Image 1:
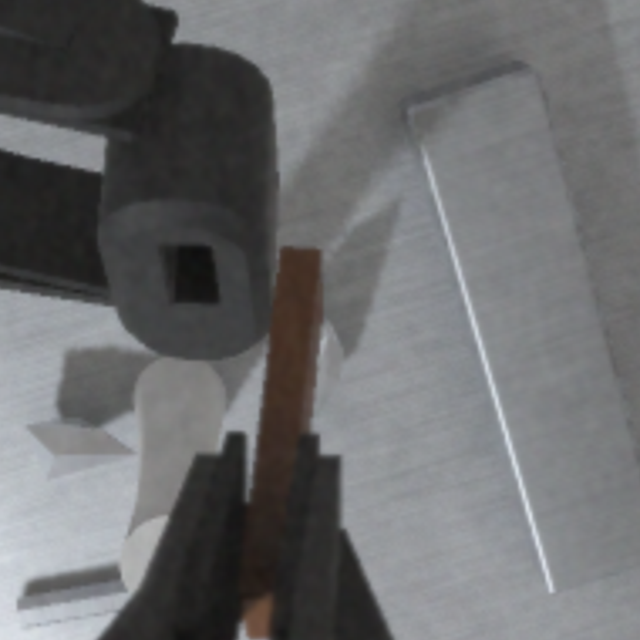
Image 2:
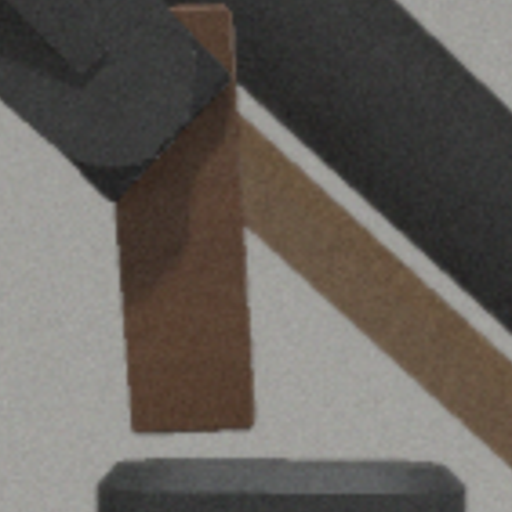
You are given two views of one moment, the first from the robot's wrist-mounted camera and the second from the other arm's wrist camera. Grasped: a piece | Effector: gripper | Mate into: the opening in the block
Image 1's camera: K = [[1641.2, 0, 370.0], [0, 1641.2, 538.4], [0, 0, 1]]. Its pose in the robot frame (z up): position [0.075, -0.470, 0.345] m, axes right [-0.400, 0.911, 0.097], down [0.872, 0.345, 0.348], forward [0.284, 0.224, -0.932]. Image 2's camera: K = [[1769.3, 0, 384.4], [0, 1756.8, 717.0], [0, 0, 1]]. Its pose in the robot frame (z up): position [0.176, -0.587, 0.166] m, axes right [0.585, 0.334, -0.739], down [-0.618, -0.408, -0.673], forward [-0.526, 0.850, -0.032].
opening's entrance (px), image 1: (192, 278)
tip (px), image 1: (303, 276)
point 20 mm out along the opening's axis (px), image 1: (180, 465)
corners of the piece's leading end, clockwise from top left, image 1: (285, 246), (316, 248), (319, 305), (290, 303)
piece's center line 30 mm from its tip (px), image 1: (269, 566)
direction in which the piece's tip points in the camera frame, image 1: [0.08, -0.91, 0.40]
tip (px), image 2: (194, 430)
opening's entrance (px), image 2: (231, 462)
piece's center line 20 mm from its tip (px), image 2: (179, 196)
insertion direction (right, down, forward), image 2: [-0.01, 0.98, 0.21]
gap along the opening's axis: 2.0 mm
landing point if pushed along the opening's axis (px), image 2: (195, 454)
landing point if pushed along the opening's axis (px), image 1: (303, 257)

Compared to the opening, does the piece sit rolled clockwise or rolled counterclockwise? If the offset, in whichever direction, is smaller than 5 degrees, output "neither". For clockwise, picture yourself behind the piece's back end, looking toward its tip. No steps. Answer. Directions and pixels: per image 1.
neither

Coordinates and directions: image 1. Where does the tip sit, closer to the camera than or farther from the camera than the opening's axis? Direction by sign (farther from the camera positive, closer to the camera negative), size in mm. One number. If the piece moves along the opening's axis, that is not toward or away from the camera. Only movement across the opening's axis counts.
-5.2

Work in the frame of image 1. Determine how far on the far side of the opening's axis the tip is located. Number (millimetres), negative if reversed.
-5.2

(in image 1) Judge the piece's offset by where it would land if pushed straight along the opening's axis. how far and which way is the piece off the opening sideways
10.6 mm right

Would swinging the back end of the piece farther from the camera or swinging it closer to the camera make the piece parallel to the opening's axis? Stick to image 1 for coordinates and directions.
farther

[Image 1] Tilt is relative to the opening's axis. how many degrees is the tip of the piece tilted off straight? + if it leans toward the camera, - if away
-2°

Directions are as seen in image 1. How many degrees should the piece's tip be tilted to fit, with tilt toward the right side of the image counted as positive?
-4°
